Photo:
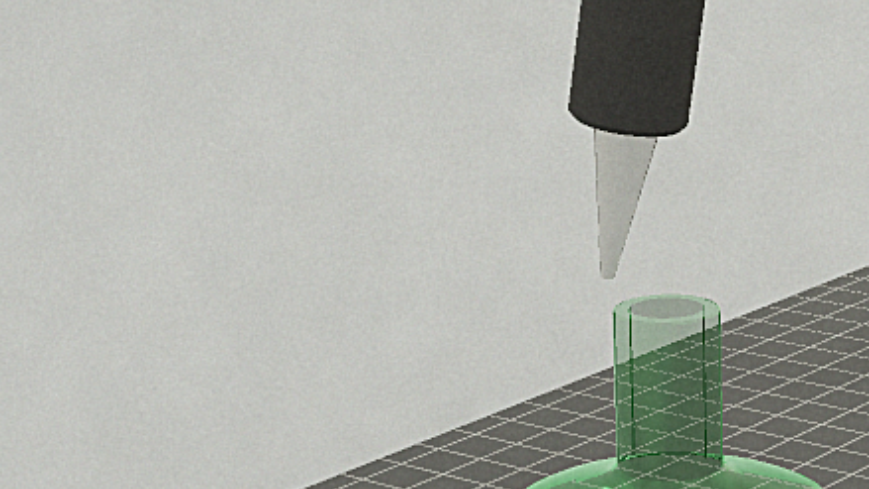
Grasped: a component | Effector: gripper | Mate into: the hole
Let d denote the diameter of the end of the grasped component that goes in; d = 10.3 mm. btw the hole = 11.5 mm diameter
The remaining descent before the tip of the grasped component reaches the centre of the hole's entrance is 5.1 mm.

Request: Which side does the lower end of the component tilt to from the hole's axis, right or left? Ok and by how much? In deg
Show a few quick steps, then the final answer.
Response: Lower end at (607, 277)
30 mm back along its center line: (632, 84)
If it were straight, that would be at (601, 81)
The difference has a component of 31.1 px right
At about 6.75 px/mm, that's 31.1 / 6.75 = 4.6 mm
Its top leans asin(4.6 / 30) = 9° that way, so its lower end points left
Answer: left, 9°

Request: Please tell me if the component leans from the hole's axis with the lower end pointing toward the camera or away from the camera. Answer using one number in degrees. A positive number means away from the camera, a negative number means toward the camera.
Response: 2

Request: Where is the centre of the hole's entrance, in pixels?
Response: (666, 308)

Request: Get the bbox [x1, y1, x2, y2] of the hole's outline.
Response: [629, 297, 704, 318]

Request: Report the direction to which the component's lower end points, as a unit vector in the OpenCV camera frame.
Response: [-0.13, 0.92, 0.37]

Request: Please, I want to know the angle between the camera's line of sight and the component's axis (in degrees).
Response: 73°

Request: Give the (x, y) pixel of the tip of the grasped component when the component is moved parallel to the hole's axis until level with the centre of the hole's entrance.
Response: (608, 309)
